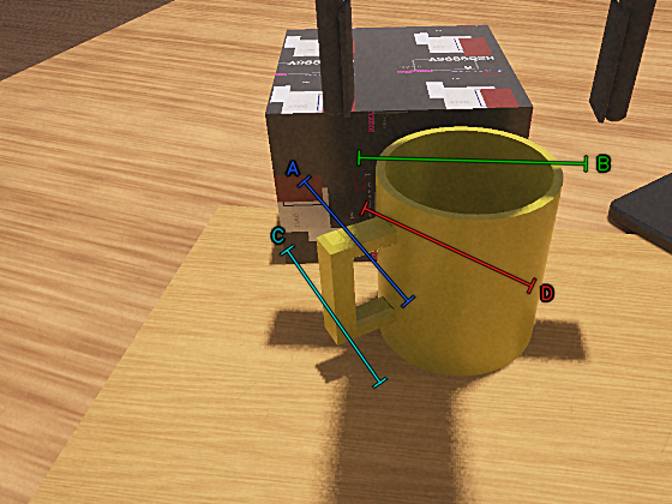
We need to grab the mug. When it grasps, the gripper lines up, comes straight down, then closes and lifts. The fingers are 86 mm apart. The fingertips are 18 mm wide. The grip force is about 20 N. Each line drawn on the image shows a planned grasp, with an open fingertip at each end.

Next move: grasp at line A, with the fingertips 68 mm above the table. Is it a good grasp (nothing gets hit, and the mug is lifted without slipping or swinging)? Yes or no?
No
